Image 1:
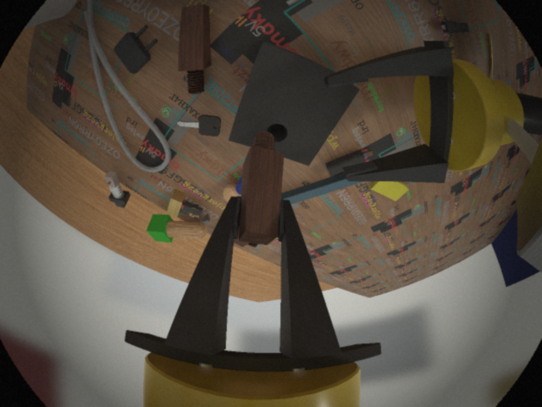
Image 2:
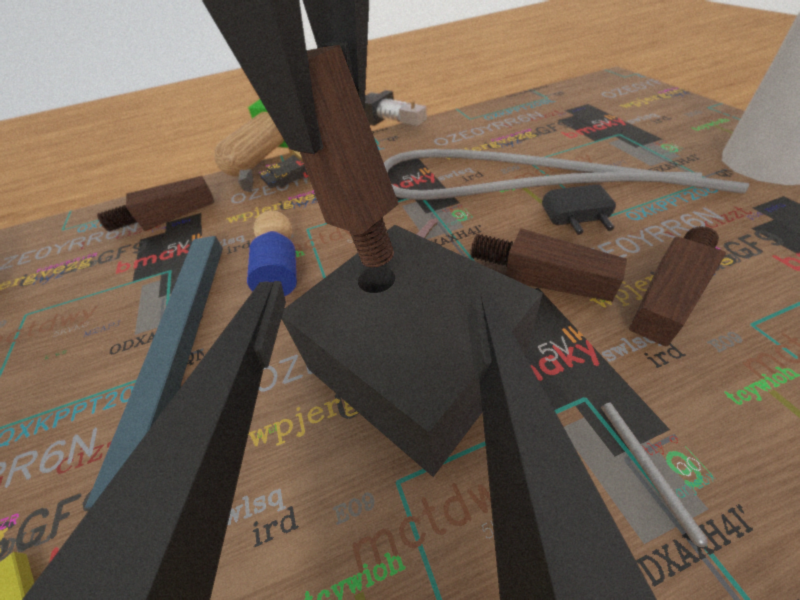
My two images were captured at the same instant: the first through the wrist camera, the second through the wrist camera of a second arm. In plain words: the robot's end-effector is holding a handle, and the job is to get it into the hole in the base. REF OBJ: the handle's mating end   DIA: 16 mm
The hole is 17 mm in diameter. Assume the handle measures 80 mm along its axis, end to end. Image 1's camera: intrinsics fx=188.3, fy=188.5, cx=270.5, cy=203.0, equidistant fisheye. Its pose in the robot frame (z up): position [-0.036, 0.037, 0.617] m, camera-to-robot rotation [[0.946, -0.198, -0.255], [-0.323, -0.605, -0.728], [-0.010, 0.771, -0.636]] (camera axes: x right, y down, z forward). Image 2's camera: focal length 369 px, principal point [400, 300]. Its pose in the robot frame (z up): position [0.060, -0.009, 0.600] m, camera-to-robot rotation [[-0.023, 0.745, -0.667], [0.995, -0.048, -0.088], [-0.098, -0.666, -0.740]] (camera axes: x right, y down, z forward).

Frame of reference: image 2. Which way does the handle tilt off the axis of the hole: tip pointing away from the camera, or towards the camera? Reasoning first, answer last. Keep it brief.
If it were straight, the handle would be seen about 49° from end-on
It's seen about 55° from end-on
Its back end leans 55 - 49 = 6° away from the camera, so its tip points towards the camera
So: towards

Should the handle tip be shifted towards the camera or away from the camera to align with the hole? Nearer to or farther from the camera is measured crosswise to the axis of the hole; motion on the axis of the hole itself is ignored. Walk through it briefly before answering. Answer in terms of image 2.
Image 2: tip at [377, 257], hole at [376, 279]
Image 1: tip at [264, 138], hole at [276, 133]
Let g be the gap along the axis, d the offset away from image 2's camera, and s the offset to the right in image 2
s ≈ 2.6 mm
In image 2 it looks 9.8 mm out along the axis: 0.72 g + 0.69 d - 0.01 s = 9.8
In image 1 it looks -9.9 mm across the axis (right is positive): -0.89 d - 0.46 s = -9.9
Solving: g = 4.3 mm, d = 9.8 mm
So: towards

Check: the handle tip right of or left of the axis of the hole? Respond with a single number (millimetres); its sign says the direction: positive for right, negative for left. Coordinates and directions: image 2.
2.6

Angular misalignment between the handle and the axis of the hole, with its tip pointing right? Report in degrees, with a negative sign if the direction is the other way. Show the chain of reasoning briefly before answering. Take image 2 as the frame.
Tip at [377, 257]
50 mm back along its center line: [338, 150]
If it were straight, that would be at [358, 151]
The difference has a component of 19.0 px left
At about 2.77 px/mm, that's 19.0 / 2.77 = 6.9 mm
Its back end leans asin(6.9 / 50) = 8° that way, so its tip points right
So: 8
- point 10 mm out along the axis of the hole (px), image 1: [277, 139]
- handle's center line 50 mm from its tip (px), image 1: [260, 192]
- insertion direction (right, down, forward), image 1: [0.01, -0.77, 0.64]
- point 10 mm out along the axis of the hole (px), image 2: [373, 262]
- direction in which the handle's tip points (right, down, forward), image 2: [0.25, 0.70, 0.67]
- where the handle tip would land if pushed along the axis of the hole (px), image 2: [379, 263]
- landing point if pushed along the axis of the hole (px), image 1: [264, 136]
